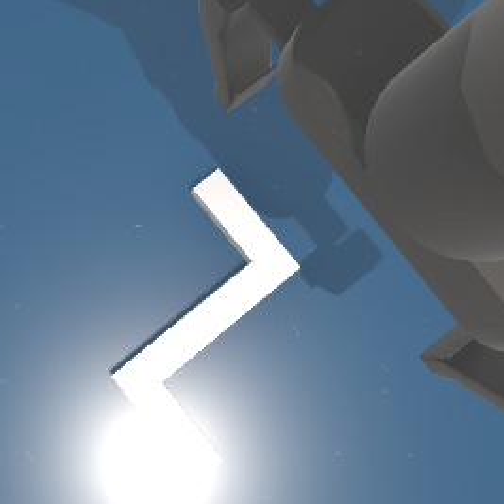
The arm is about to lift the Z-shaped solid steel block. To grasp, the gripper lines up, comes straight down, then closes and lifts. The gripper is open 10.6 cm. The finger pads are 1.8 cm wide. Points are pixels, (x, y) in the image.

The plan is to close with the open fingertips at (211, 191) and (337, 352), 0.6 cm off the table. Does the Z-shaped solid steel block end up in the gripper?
No
